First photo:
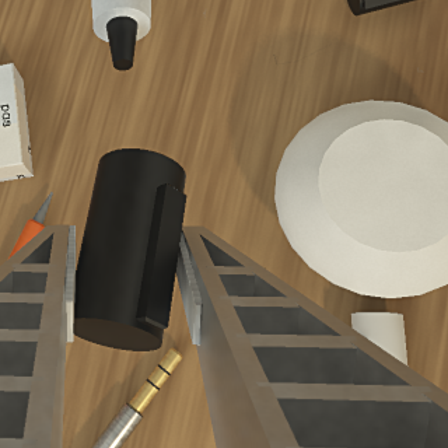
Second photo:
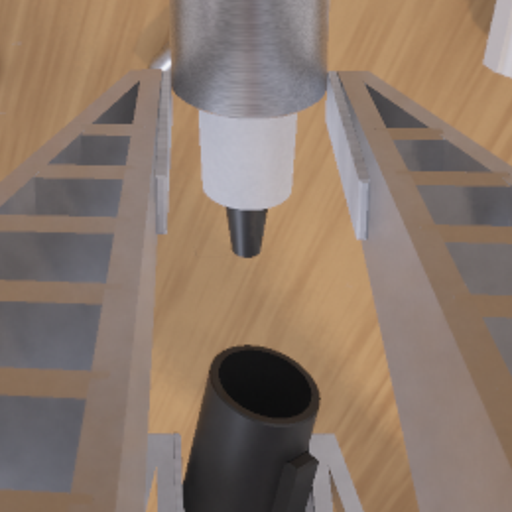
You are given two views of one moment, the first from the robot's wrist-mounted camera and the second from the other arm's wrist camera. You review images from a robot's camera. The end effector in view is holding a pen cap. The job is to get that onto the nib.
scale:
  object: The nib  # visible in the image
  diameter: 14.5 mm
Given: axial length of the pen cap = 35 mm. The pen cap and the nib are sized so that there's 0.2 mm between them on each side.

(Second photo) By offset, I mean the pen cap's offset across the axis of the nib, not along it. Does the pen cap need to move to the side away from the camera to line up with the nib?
No

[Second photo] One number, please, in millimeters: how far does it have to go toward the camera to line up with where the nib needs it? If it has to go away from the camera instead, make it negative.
+2 mm

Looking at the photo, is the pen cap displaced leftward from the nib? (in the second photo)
No

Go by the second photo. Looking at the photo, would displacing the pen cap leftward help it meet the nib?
Yes

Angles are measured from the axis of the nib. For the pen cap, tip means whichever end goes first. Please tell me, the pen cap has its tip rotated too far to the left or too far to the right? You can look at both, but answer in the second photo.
Too far to the right.
